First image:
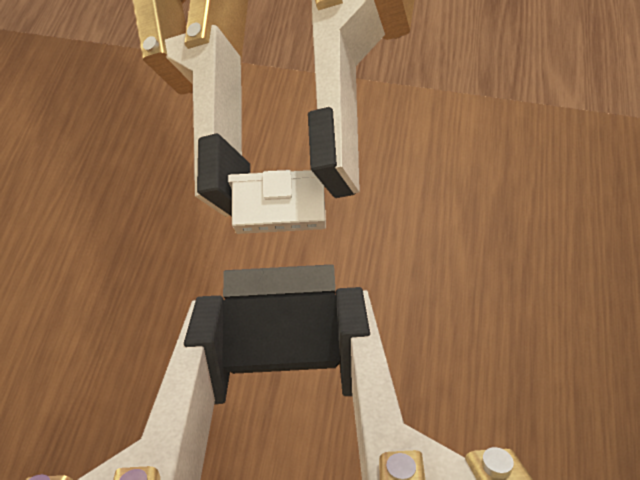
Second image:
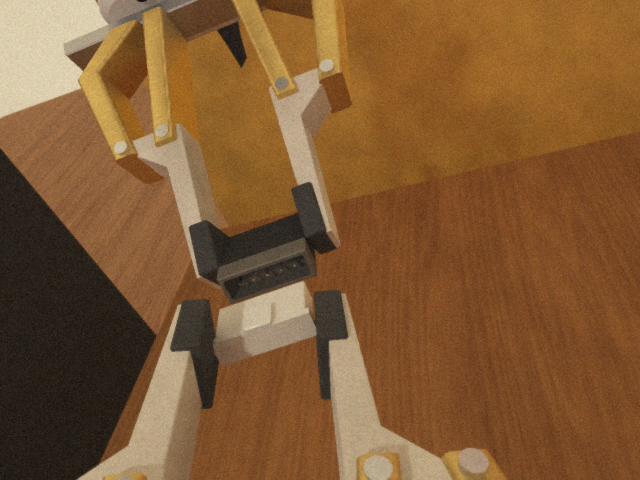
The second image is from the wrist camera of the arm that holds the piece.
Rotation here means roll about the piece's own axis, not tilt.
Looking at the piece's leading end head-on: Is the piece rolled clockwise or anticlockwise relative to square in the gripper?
Clockwise
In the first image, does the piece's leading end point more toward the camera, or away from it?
Toward
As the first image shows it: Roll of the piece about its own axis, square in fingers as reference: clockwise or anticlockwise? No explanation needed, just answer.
Clockwise
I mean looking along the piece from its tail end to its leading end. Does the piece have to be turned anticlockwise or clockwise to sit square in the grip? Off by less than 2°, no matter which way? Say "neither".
Clockwise
